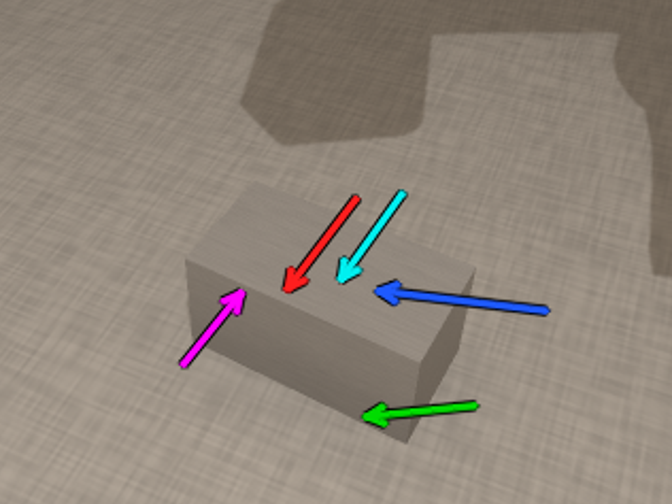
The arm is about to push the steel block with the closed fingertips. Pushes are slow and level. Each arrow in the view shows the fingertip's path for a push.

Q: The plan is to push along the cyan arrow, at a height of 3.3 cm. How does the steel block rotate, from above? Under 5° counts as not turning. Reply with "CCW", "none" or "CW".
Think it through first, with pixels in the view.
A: The push goes from [402, 193] to [341, 278].
In the view, it goes mostly down.
The center of mass is at [326, 305]. Projected to the push's height, it's at [327, 292].
The push's line passes through the center of mass.
Pushing down, through the center of mass, slides it with almost no turn.
Answer: none
